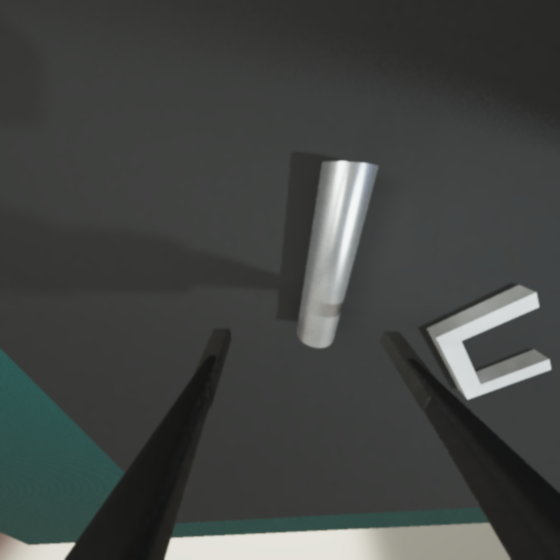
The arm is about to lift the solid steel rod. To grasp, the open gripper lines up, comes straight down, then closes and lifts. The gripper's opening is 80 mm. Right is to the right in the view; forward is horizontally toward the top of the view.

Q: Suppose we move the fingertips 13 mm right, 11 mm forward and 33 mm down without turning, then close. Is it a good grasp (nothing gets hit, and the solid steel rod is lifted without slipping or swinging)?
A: Yes

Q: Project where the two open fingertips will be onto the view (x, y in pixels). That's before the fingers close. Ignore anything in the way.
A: [260, 285] and [381, 288]
